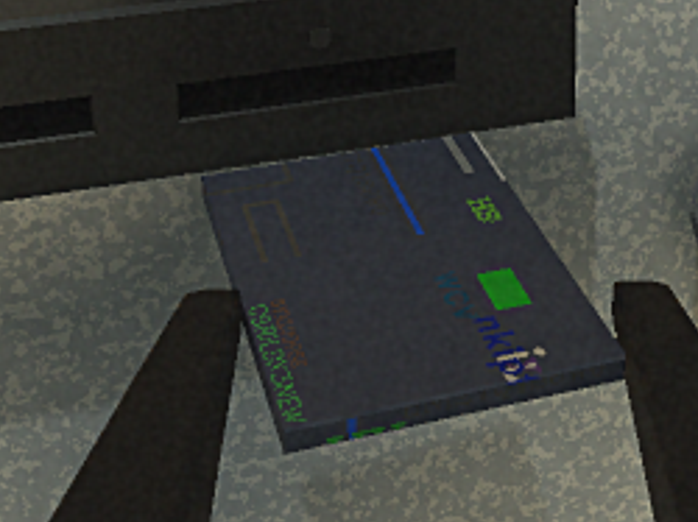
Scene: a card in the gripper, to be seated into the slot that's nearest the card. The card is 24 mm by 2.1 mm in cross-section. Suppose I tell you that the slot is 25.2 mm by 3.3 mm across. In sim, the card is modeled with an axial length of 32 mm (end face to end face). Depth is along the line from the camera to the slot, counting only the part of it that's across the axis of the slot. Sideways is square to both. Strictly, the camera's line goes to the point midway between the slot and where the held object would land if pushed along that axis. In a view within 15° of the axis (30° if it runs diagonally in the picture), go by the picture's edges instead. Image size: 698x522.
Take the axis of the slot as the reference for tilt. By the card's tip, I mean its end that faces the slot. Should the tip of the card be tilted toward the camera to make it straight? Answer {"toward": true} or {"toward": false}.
{"toward": false}
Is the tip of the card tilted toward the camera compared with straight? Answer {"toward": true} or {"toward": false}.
{"toward": true}
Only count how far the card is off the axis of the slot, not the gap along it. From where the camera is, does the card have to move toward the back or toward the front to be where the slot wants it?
front
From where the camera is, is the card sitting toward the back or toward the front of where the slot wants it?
back
